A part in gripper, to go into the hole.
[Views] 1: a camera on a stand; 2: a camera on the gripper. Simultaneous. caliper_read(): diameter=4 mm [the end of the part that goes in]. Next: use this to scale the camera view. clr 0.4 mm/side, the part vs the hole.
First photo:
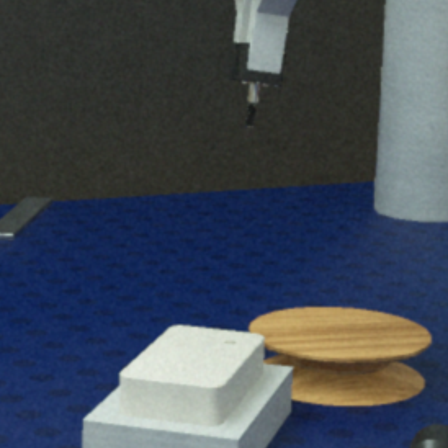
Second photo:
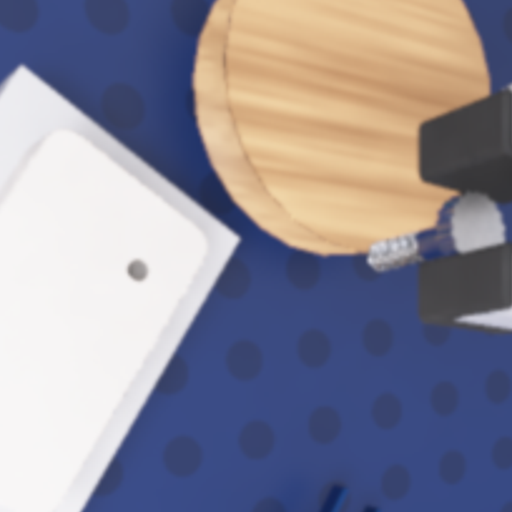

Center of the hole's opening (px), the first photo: [230, 342]
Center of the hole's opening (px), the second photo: [138, 270]
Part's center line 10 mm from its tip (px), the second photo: [429, 243]
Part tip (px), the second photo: [378, 256]
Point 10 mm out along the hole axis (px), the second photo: [155, 266]
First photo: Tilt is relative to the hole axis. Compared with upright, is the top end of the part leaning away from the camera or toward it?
away
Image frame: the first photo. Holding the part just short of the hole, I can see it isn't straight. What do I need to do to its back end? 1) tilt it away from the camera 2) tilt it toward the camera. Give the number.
2
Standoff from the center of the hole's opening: 86.0 mm
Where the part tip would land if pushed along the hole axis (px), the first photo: [240, 345]
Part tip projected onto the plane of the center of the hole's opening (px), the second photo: [150, 291]
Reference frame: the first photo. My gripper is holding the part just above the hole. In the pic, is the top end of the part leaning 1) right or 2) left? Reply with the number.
1
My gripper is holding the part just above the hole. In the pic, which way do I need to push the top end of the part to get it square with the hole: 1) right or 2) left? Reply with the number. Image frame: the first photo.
2
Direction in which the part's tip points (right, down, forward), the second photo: [-0.66, 0.00, 0.75]
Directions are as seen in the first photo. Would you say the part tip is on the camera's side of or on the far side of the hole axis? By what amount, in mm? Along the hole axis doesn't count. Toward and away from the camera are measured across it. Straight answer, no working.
3.2 mm to the camera's side
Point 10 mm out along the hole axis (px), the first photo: [231, 317]
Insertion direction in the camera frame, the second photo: [-0.56, -0.10, 0.82]
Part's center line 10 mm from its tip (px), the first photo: [252, 100]
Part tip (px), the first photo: [249, 126]
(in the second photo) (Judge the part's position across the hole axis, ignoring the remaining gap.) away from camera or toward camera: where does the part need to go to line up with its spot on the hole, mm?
toward camera, 1.7 mm
